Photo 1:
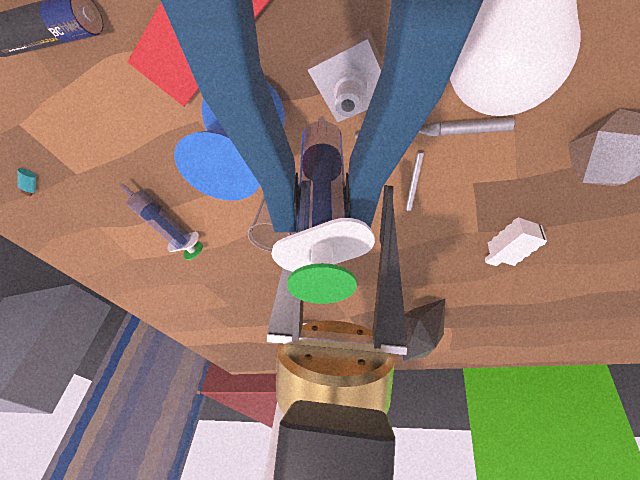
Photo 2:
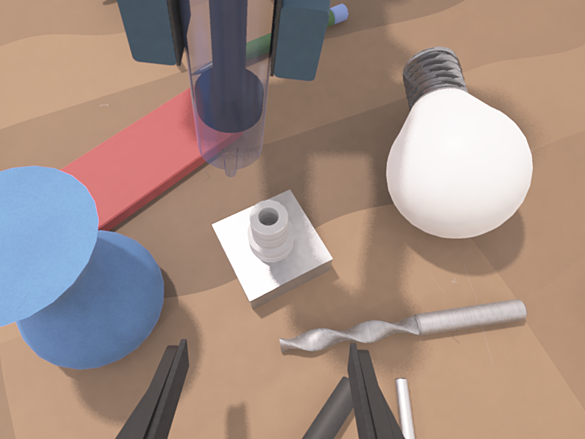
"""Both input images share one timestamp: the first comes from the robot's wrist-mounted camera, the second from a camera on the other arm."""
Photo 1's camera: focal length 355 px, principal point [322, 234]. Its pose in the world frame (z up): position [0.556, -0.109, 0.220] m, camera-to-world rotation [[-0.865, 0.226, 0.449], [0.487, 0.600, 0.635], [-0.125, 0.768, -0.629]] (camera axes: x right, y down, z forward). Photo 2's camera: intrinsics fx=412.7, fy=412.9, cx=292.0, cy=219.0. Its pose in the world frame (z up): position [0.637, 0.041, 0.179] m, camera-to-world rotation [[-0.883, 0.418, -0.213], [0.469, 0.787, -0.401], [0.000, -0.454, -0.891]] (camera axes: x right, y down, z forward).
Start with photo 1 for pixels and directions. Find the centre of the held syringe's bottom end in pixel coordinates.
[322, 119]

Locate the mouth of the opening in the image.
[347, 105]

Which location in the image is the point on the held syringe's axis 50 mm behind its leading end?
[322, 190]

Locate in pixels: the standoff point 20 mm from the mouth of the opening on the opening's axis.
[344, 127]

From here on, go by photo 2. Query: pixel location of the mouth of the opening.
[268, 216]

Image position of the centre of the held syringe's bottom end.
[230, 172]

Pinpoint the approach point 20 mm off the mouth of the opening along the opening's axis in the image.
[265, 187]

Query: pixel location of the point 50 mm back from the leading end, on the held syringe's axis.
[228, 43]

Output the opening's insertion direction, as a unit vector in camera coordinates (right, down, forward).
[0.00, 0.45, 0.89]

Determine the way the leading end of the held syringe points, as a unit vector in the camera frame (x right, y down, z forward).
[-0.12, 0.45, 0.89]

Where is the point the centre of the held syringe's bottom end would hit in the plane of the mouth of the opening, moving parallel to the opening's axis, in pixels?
[238, 204]

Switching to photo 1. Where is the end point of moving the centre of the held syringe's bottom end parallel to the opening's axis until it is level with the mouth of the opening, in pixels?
[327, 96]

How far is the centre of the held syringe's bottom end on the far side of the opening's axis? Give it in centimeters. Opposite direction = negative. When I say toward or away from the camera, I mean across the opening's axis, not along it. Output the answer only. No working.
-0.3

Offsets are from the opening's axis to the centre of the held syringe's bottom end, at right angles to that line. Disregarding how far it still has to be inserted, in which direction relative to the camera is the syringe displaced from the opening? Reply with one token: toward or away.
toward

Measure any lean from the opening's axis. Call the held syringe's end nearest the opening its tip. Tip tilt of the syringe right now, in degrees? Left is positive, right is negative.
+7°

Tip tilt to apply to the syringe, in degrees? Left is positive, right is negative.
-7°

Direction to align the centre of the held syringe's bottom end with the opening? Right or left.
right

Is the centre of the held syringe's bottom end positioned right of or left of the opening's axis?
left
